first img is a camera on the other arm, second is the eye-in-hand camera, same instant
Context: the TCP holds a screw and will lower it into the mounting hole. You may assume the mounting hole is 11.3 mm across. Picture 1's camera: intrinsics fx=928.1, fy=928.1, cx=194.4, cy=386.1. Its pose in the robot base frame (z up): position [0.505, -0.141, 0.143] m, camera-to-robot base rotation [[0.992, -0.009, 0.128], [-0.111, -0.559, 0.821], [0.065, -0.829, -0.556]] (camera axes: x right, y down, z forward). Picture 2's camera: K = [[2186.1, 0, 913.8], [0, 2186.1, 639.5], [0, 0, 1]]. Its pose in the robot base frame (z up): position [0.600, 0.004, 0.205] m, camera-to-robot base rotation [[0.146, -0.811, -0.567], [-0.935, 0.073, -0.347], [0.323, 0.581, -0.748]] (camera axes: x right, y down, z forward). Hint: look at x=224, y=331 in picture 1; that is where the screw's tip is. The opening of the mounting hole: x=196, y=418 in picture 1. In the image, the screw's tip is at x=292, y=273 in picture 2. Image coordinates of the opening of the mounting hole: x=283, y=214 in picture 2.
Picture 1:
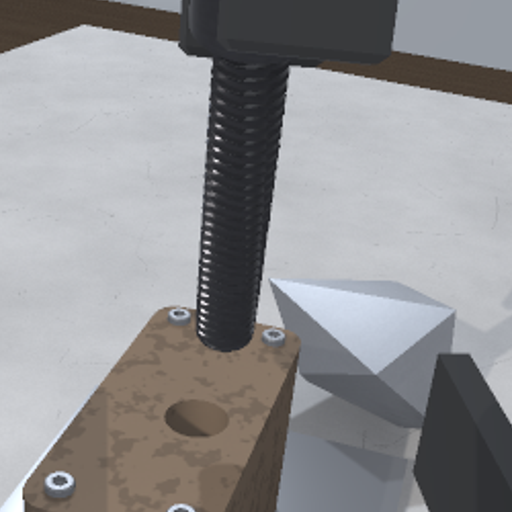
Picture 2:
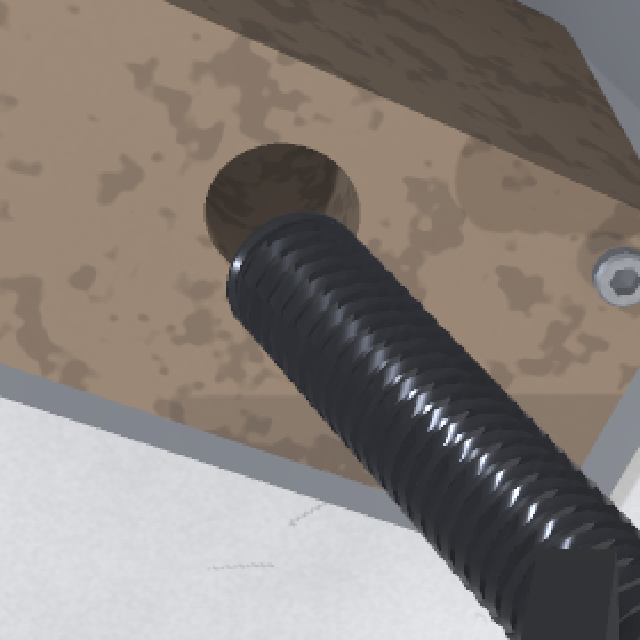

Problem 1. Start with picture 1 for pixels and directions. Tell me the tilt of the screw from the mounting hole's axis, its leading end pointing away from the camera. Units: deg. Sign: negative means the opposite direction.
18.9

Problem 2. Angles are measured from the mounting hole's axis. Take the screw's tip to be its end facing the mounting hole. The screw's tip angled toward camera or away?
away

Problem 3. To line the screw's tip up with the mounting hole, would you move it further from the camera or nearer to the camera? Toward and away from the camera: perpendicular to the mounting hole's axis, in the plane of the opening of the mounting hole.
Nearer

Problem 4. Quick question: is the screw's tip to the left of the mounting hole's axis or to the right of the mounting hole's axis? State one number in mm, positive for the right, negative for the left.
3.4

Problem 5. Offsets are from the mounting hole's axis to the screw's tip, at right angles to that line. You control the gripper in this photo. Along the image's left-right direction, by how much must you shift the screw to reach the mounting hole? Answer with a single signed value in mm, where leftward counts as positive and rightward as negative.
+3.4 mm
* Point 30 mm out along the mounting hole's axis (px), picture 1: x=209, y=262
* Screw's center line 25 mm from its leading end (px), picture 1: x=235, y=217
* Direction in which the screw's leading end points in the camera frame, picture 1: [-0.04, 0.61, 0.79]
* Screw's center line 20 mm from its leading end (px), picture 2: x=430, y=425
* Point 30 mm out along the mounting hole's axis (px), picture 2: x=332, y=415
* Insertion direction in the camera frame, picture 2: [-0.32, -0.58, 0.75]
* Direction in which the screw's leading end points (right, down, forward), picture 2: [-0.59, -0.57, 0.56]
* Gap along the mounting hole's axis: 17.0 mm
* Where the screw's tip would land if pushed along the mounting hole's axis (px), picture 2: x=267, y=168
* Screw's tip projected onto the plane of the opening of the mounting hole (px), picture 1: x=216, y=414
